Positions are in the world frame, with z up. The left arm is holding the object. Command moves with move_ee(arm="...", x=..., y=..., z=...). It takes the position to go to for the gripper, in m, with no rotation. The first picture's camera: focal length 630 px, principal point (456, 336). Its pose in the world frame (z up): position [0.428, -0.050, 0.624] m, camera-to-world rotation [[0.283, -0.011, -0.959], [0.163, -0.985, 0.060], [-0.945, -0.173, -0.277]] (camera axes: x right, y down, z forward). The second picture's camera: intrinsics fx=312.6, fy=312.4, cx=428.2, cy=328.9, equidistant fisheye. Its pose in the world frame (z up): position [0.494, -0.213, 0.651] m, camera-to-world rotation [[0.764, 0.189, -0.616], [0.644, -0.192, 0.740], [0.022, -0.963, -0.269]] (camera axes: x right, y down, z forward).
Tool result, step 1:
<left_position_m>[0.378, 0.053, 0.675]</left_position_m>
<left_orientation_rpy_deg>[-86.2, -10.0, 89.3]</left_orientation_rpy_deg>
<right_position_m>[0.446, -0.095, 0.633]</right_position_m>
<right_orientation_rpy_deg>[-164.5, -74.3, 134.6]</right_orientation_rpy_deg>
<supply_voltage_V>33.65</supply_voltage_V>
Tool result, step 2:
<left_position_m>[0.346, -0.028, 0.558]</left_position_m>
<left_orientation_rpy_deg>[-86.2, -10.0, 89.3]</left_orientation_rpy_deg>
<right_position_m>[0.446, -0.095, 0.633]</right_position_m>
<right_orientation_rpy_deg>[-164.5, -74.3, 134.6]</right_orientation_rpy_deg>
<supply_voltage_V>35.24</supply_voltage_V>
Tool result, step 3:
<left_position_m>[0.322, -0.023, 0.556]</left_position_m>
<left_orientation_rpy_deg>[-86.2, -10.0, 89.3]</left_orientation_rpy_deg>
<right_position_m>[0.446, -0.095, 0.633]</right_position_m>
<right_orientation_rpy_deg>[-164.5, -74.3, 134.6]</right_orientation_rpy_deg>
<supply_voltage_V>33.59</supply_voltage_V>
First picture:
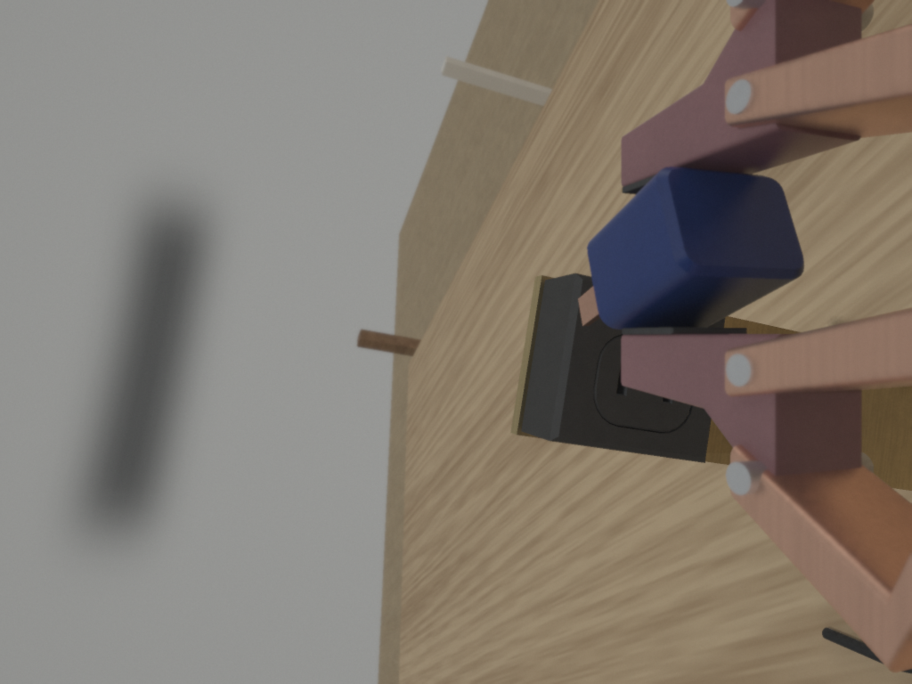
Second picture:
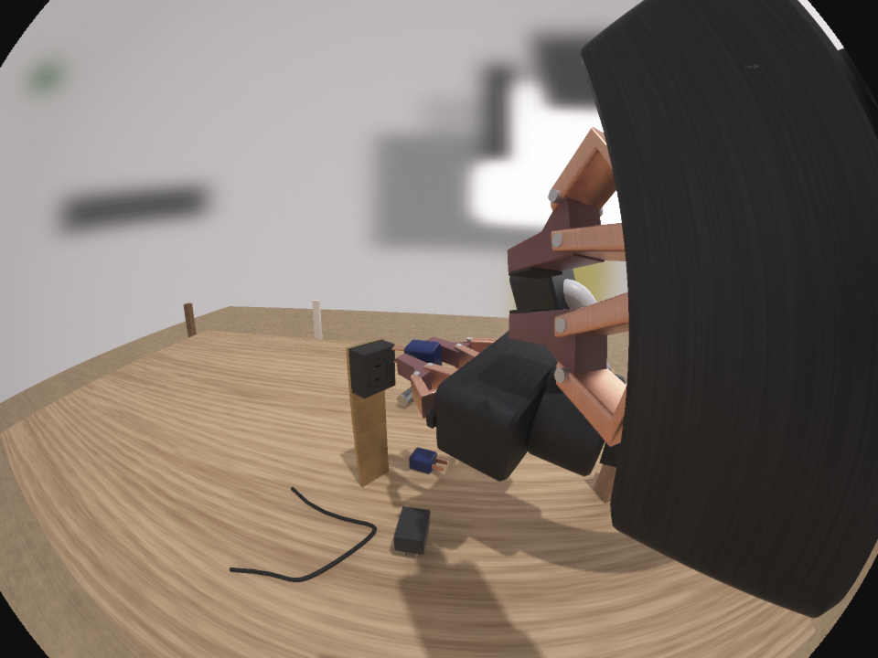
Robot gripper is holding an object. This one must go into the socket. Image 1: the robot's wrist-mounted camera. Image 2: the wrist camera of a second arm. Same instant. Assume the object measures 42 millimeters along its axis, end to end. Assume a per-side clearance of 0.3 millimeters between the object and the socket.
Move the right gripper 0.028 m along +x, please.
move_ee(arm="right", x=0.474, y=-0.095, z=0.633)
